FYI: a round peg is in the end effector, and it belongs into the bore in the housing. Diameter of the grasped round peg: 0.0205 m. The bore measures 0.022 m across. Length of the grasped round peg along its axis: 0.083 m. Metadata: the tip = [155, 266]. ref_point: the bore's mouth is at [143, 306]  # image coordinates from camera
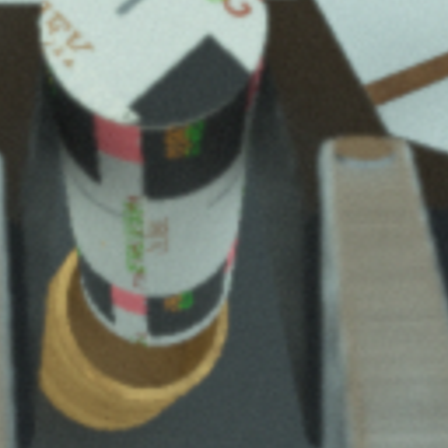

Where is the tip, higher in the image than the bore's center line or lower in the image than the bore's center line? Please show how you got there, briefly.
Tip at [155, 266], bore at [143, 306]
Gap along the axis ≈ 9.8 mm
Pushed straight in, it lands at [139, 284]
Its miss has a component of 21.2 px toward the top of the picture
Scale that way ≈ 7.33 px/mm
Offset = 21.2 / 7.33 = 2.9 mm
Answer: higher
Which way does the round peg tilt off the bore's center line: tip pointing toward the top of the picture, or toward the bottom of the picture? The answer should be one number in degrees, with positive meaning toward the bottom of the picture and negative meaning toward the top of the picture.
0
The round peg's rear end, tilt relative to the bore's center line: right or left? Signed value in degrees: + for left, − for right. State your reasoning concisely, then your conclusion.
Tip at [155, 266]
50 mm back along its center line: [154, 140]
If it were straight, that would be at [262, 147]
The difference has a component of 104.7 px left
At about 8.91 px/mm, that's 104.7 / 8.91 = 11.8 mm
Its rear end leans asin(11.8 / 50) = 14° that way, so its tip points right
Answer: +14
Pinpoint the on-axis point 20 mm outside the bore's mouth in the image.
[178, 269]
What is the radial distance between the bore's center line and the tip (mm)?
2.9
